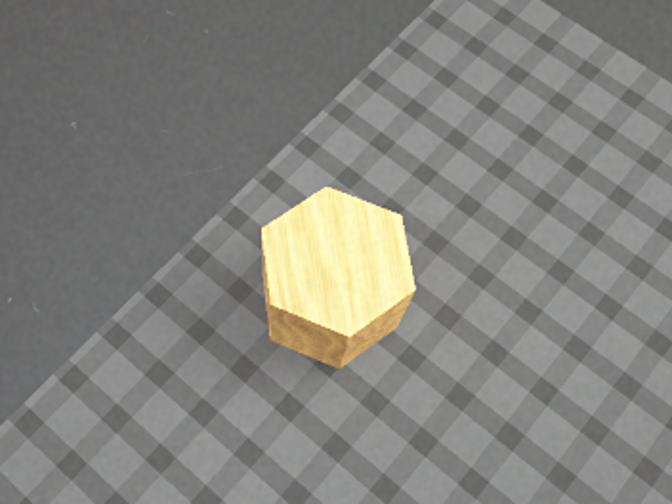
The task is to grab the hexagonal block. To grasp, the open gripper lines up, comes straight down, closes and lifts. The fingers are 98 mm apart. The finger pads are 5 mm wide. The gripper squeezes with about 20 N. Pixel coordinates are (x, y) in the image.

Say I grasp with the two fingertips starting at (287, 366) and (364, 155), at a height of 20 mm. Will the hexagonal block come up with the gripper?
Yes
